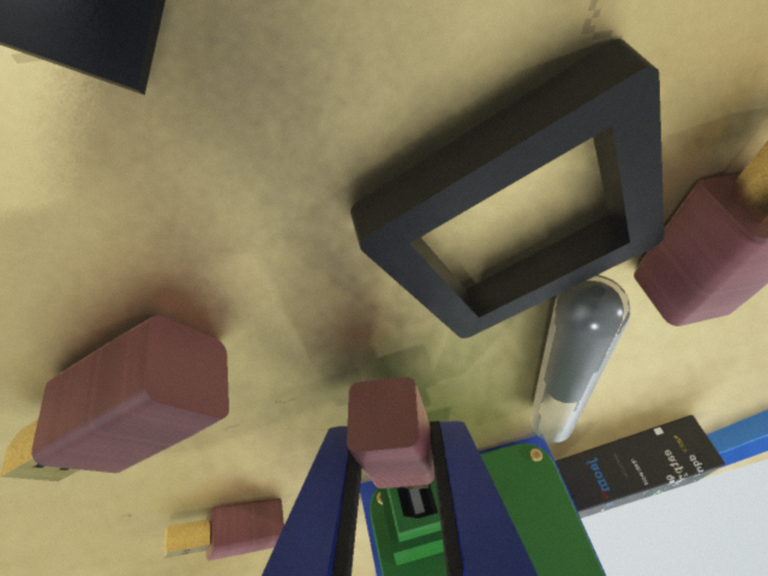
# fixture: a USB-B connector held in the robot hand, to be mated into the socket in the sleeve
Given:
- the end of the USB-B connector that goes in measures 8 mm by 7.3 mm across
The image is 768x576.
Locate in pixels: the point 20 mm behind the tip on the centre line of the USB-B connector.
[396, 440]
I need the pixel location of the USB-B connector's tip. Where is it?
[412, 471]
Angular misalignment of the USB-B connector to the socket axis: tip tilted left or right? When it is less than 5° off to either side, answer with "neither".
Right
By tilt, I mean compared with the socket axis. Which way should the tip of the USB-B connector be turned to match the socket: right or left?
Left
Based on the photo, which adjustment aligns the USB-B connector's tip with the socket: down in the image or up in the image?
Down
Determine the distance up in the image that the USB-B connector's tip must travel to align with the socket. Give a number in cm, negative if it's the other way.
-0.50
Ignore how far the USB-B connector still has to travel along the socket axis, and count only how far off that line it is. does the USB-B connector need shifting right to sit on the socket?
yes
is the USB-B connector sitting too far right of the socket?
no
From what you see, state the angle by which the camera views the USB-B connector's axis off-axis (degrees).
19
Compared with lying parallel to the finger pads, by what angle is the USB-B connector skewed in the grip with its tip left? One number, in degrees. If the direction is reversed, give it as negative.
-8
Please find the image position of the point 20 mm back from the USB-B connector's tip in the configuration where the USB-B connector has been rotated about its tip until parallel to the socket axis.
[412, 446]
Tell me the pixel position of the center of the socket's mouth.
[416, 497]
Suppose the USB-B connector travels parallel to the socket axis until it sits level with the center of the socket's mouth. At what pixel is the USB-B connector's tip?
[412, 475]
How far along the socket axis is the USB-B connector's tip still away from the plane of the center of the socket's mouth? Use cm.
Hard to tell when looking along the axis: about 0.00 to 0.80 cm. A look from the side would help.
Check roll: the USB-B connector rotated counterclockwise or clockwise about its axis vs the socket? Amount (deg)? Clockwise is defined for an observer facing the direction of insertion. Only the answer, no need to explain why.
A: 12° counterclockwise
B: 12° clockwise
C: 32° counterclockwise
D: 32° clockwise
B
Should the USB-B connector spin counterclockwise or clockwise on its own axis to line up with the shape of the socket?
Counterclockwise
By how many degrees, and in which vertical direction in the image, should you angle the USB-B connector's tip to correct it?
4° up
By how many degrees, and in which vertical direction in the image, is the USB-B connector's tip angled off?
4° down
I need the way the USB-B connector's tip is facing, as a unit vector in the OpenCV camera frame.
[0.20, 0.62, 0.76]
